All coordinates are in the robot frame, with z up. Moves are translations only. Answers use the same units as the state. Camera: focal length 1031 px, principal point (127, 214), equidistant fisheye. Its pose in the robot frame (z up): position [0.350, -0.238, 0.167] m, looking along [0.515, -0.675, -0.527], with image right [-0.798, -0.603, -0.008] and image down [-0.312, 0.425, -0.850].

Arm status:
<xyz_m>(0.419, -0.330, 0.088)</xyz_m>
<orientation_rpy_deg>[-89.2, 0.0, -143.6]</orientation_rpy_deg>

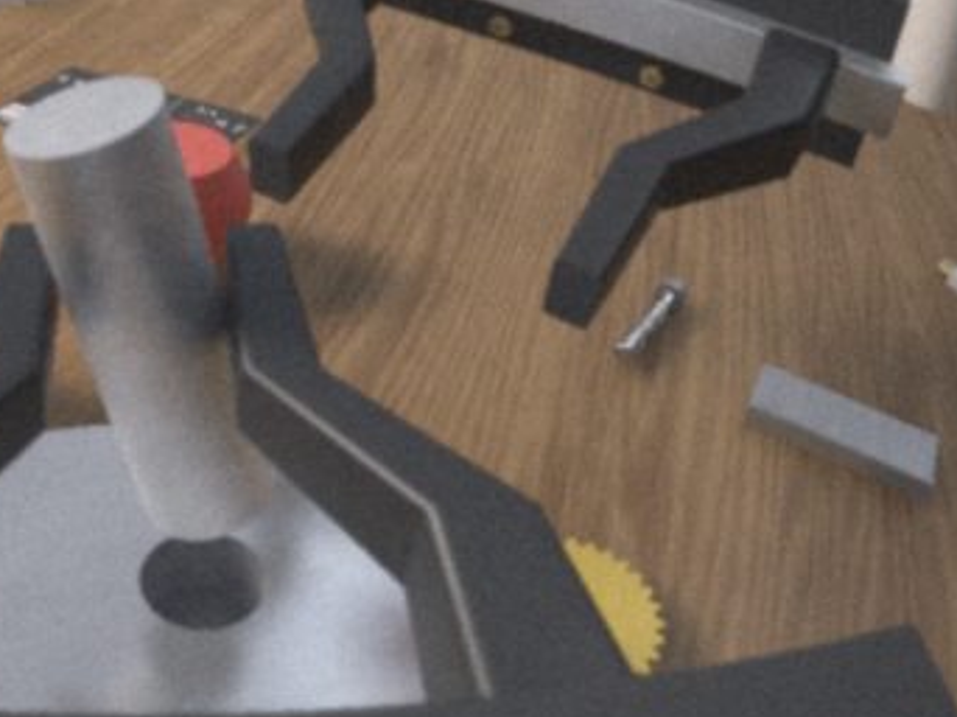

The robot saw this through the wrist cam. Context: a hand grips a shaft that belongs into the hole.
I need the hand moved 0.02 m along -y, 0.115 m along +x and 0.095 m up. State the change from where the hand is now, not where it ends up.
(0.115, -0.020, 0.095)
